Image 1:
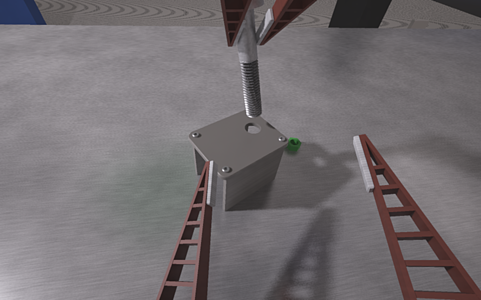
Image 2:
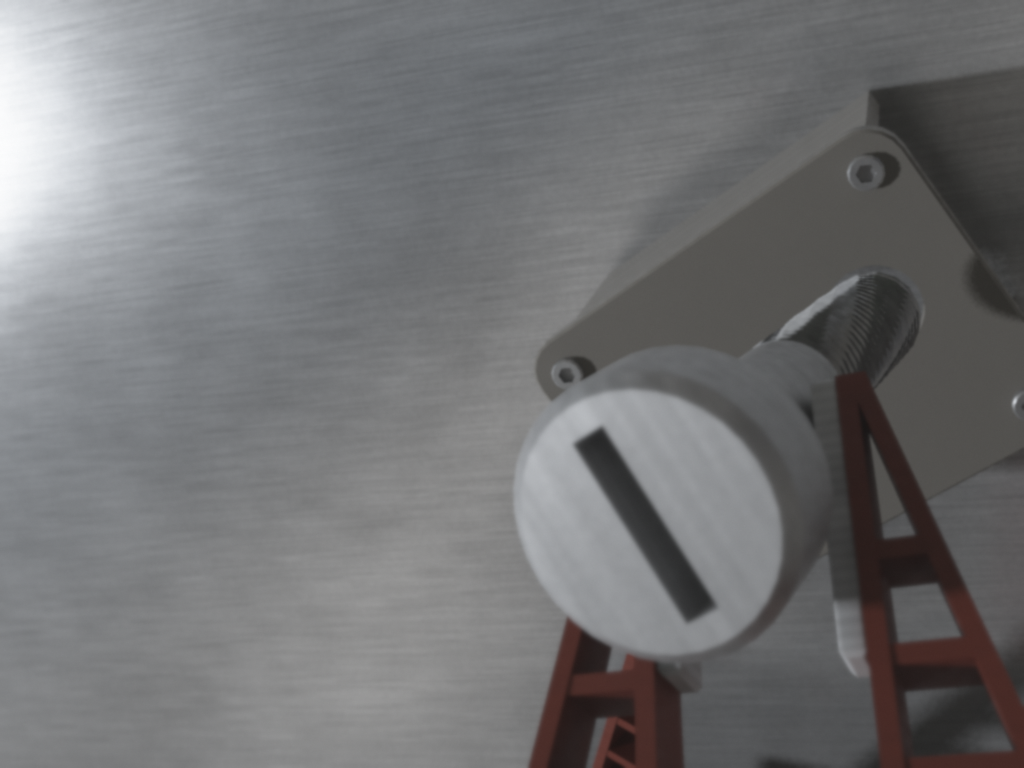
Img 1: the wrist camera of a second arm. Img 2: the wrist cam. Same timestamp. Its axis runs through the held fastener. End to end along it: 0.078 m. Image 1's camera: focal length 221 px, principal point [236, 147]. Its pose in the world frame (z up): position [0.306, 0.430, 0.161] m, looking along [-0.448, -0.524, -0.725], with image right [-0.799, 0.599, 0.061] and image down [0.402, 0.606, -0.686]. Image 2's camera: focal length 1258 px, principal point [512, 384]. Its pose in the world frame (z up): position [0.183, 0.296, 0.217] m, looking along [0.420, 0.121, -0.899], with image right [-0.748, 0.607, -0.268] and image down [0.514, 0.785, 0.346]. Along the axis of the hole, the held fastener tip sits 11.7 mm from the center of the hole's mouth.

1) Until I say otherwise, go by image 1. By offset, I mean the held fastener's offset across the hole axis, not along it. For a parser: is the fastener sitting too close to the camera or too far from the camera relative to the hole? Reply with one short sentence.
It is too far from the camera.
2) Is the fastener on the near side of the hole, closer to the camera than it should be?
No
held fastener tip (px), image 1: [254, 113]
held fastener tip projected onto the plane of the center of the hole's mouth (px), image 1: [252, 125]
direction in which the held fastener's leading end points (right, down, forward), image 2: [0.46, -0.24, 0.85]
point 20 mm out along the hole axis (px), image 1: [256, 106]
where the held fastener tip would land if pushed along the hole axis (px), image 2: [874, 291]
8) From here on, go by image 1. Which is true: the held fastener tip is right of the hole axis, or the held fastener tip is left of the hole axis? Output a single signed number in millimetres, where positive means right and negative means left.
-1
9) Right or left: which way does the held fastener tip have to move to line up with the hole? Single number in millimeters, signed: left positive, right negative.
-1
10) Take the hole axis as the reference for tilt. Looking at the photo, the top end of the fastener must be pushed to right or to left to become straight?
right
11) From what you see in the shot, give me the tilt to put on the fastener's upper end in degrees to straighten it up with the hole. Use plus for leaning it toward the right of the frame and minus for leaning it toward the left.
12°
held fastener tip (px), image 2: [873, 317]
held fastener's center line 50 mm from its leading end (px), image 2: [757, 423]
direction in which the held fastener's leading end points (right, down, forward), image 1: [0.14, 0.74, 0.65]
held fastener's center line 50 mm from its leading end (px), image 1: [246, 43]
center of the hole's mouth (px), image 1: [252, 127]
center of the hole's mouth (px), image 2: [874, 311]
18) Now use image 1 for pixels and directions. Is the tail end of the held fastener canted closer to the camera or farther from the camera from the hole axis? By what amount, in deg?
farther, 4 deg
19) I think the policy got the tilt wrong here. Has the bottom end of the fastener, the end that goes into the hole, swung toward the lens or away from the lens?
toward
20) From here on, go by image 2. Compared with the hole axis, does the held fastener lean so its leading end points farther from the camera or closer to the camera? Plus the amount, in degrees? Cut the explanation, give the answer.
farther, 6 deg
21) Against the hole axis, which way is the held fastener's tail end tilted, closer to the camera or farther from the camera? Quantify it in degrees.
closer, 6 deg
